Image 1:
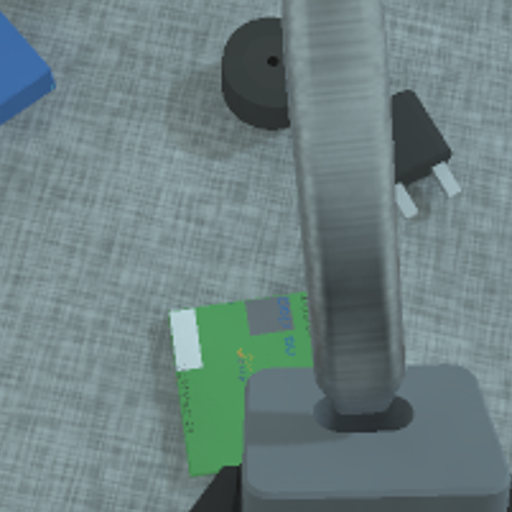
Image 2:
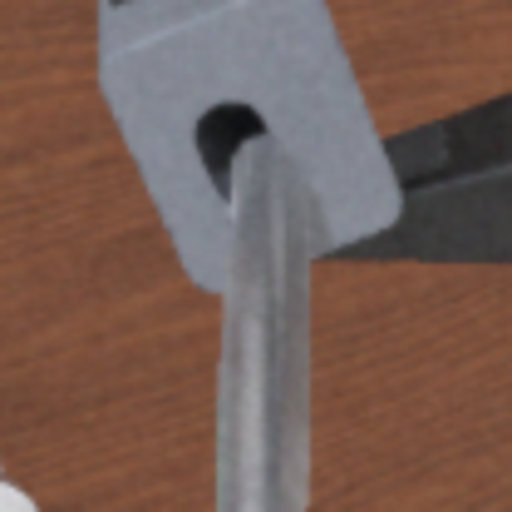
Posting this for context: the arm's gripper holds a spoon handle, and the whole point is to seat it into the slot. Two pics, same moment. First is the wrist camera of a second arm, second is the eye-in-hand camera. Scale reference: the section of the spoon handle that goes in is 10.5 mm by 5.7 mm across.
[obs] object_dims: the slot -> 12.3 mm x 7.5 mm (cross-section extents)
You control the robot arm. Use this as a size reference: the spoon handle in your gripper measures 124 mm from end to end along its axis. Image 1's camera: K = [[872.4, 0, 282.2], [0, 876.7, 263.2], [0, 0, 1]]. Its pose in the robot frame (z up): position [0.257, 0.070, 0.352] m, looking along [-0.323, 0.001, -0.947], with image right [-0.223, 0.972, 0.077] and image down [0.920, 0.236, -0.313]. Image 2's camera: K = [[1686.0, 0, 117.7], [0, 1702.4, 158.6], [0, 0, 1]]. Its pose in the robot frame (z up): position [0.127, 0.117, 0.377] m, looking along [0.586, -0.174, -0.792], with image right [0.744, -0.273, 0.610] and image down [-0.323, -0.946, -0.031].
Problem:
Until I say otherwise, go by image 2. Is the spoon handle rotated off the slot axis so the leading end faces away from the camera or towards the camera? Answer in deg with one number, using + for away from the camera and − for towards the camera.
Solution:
-6.1

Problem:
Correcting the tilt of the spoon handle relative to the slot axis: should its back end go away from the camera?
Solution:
no

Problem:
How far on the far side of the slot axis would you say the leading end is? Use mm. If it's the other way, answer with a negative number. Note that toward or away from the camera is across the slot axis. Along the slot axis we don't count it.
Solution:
-0.1

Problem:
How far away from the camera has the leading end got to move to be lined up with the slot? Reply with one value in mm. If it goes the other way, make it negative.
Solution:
0.1

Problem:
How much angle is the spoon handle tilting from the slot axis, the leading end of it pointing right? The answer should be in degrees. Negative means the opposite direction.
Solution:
8.1
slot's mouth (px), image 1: (363, 412)
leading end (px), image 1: (362, 406)
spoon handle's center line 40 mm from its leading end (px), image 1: (335, 52)
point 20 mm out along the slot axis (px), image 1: (368, 265)
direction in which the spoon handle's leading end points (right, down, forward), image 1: [0.10, 0.94, 0.33]
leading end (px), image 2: (273, 160)
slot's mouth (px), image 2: (239, 155)
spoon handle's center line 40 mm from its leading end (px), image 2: (264, 420)
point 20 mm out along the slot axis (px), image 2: (256, 242)
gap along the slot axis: 3.3 mm
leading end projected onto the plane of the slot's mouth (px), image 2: (269, 147)
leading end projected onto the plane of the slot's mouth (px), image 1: (361, 429)

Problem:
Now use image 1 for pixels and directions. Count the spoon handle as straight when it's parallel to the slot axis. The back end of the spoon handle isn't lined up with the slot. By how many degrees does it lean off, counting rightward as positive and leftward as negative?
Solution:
-5.6°
